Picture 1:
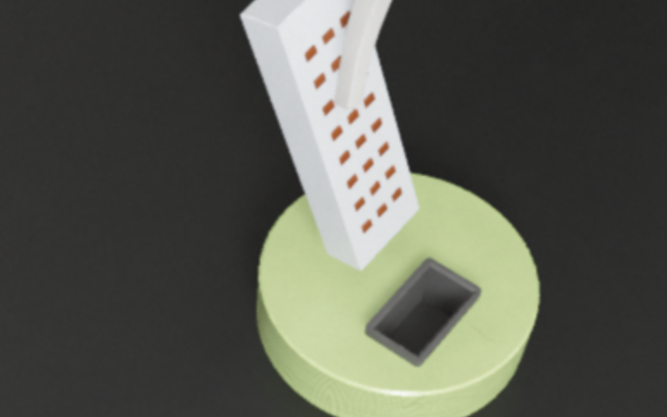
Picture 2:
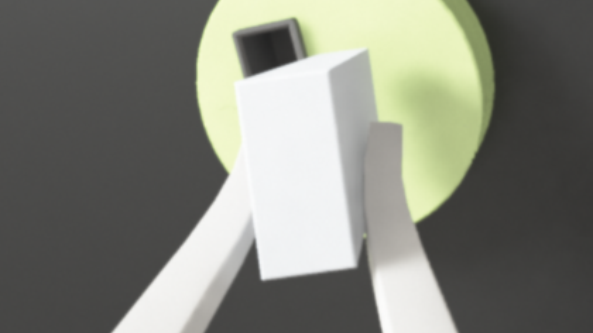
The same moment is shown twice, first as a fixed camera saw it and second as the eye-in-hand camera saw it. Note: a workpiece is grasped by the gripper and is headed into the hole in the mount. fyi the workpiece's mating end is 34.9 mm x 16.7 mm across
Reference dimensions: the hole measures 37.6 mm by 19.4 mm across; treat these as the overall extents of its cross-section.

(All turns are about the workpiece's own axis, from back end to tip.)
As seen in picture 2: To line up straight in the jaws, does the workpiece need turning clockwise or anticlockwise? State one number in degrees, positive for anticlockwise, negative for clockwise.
-9
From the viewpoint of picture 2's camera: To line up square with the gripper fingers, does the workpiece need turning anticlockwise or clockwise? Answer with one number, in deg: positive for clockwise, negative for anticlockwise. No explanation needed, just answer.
9
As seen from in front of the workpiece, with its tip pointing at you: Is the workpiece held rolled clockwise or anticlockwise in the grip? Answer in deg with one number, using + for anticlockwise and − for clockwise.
-9
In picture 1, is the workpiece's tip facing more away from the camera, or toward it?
Away
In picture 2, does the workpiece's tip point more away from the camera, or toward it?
Away
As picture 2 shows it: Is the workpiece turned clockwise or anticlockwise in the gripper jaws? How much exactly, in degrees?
Anticlockwise, 9°
